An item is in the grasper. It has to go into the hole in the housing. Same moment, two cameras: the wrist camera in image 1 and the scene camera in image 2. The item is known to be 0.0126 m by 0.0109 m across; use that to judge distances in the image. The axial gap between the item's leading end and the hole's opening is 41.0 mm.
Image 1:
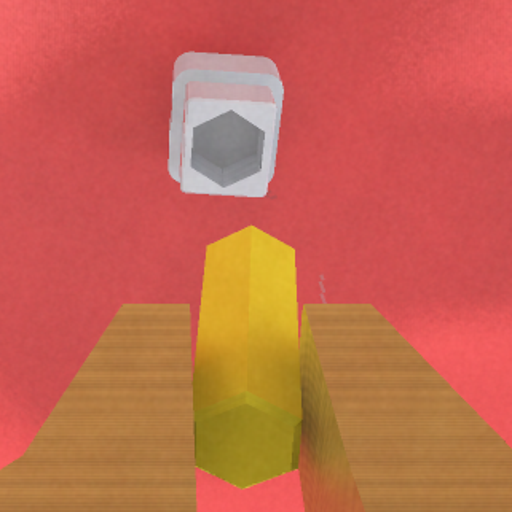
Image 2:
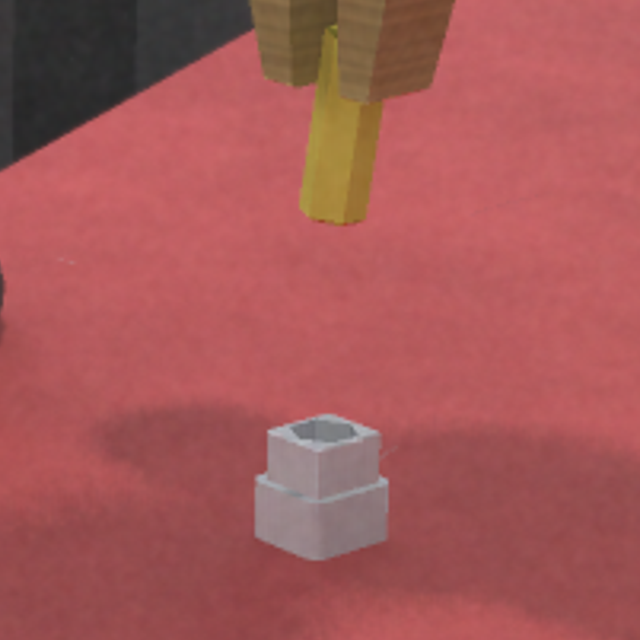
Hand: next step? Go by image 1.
Tilt the item's tail end 5° to the right and 3° toward the viewer, pivoting on its leading end. Roll it 4° clockwise, as seen from its tail end. Shift the item 0.8 mm to the left and 1.0 mm toward the viewer. Then slide it straight in.
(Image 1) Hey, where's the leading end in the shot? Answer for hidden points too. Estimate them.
(249, 266)
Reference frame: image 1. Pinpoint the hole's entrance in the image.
(227, 149)
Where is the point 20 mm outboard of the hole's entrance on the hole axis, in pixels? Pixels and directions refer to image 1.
(233, 196)
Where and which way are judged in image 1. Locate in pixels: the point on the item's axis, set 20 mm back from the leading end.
(246, 357)
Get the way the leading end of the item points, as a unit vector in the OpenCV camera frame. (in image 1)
[0.08, -0.54, 0.84]
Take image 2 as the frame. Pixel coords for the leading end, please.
(331, 217)
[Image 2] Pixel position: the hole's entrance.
(324, 431)
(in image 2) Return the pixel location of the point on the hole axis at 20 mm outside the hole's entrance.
(328, 329)
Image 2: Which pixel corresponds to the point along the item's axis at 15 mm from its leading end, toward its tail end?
(343, 138)
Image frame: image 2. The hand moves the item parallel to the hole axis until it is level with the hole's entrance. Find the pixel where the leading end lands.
(323, 428)
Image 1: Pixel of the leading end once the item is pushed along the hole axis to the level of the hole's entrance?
(233, 154)
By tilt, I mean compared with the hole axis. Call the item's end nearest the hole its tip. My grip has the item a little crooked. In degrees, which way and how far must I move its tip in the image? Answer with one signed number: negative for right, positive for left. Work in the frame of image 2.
-6°
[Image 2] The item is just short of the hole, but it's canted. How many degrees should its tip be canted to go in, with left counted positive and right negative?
-6°
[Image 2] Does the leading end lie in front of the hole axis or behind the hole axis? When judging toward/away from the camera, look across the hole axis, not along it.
behind
